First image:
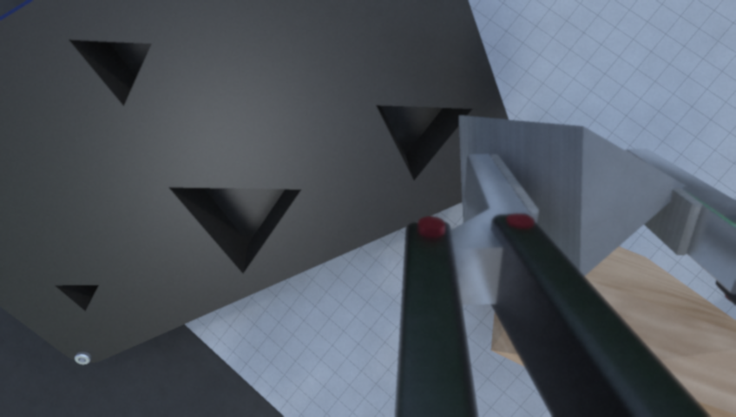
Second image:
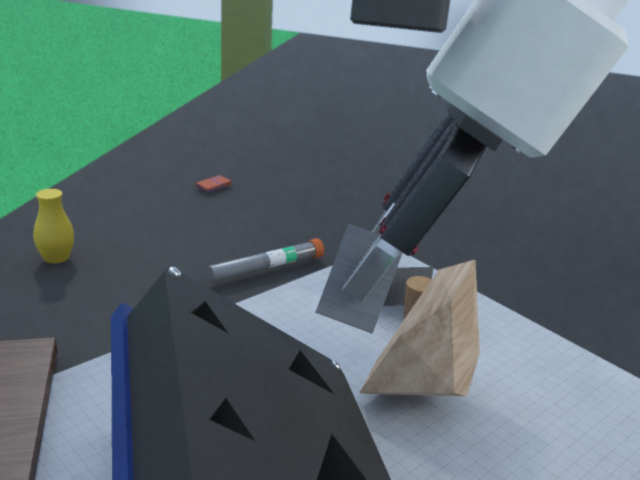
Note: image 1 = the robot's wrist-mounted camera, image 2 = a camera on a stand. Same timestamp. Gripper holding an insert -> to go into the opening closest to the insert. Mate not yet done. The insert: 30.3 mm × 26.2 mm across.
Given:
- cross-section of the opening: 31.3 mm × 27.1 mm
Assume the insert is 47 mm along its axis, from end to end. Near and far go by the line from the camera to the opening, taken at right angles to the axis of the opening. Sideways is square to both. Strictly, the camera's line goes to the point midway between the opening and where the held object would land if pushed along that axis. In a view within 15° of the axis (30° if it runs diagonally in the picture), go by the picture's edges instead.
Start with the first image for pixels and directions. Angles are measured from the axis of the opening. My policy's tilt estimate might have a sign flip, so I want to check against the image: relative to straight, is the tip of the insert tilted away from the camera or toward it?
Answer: The tip is tilted away from the camera.
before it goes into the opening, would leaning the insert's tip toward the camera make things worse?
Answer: no
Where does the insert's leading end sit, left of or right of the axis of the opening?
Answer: Right
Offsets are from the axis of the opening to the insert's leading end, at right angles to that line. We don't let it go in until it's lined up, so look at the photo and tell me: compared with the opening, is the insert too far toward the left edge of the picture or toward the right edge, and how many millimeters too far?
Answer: Toward the right edge, 13.4 mm
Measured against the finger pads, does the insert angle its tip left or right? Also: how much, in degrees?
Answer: Left, 16°
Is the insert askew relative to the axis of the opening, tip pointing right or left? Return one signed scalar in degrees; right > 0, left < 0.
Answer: -21
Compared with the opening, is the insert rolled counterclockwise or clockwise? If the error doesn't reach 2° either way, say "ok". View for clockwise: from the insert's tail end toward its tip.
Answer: Clockwise
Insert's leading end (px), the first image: (488, 166)
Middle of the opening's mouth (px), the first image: (421, 133)
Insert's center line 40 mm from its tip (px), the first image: (592, 192)
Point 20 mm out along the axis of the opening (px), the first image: (433, 162)
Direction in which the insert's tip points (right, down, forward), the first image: [-0.31, -0.21, 0.93]
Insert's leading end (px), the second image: (342, 321)
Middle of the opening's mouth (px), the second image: (308, 371)
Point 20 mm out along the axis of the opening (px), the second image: (334, 342)
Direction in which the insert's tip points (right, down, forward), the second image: [-0.35, 0.94, -0.01]
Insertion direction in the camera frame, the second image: [-0.64, 0.74, 0.21]
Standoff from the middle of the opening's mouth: 26.6 mm
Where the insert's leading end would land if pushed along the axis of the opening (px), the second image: (308, 358)
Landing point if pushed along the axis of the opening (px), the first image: (464, 126)
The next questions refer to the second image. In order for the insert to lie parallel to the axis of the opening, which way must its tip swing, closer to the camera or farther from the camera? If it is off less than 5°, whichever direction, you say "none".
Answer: Farther
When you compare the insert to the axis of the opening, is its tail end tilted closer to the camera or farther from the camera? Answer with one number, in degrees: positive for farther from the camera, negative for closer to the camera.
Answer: 10
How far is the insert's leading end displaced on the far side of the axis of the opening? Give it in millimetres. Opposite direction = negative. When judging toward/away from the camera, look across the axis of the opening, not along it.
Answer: 13.9
